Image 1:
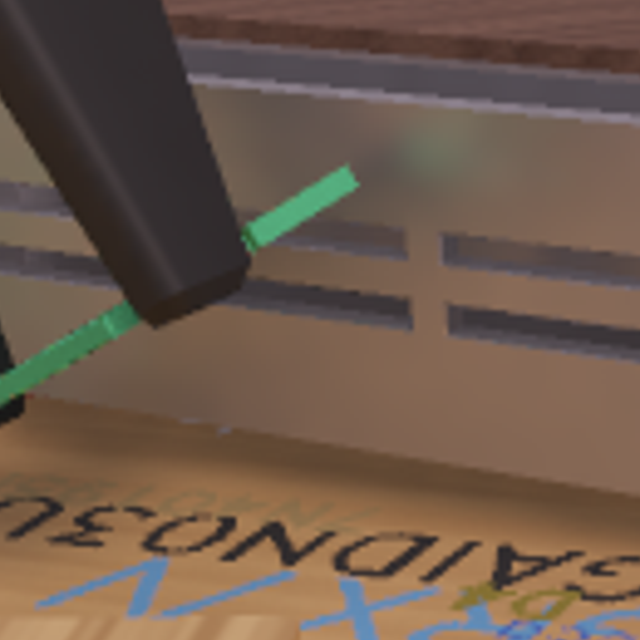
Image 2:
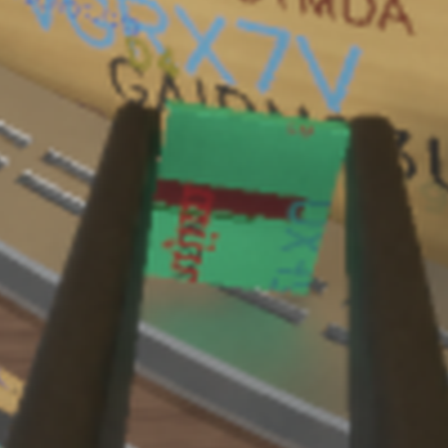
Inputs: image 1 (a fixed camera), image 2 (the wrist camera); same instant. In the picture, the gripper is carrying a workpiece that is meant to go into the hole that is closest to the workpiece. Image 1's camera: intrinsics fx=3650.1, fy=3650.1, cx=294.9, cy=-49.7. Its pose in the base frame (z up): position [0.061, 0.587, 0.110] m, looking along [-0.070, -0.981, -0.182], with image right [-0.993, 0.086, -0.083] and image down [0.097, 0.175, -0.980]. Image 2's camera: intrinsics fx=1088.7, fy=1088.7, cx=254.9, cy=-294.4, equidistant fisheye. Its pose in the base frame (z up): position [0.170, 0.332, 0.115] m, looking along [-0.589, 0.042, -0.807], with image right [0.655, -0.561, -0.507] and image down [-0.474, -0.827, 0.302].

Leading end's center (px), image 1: (274, 222)
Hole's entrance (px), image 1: (294, 231)
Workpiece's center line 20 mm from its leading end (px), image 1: (126, 314)
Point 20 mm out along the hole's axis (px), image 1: (152, 290)
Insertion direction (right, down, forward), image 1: [0.61, -0.19, 0.77]
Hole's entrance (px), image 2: (230, 285)
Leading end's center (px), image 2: (225, 281)
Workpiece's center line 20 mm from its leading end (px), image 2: (245, 183)
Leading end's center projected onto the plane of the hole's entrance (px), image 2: (225, 292)
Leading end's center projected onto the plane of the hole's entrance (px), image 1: (293, 214)

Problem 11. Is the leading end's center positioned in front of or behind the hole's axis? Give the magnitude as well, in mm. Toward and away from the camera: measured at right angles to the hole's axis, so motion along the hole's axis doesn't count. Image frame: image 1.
1 mm in front

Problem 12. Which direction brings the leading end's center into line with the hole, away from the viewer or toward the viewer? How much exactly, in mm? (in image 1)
1 mm away

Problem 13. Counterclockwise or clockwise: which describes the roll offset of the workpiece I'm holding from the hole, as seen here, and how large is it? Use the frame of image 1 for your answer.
Counterclockwise, 29°.

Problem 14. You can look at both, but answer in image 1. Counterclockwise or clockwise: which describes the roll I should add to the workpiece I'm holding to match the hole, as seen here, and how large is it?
Clockwise, 29°.

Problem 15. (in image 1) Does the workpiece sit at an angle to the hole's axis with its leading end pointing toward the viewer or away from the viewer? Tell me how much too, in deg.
6° toward

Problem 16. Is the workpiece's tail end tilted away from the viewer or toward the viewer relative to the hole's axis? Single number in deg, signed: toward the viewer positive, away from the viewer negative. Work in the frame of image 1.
-6

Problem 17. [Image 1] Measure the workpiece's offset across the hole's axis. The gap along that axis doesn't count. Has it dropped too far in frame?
No

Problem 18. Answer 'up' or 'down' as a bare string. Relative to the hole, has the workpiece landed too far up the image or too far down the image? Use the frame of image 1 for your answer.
up
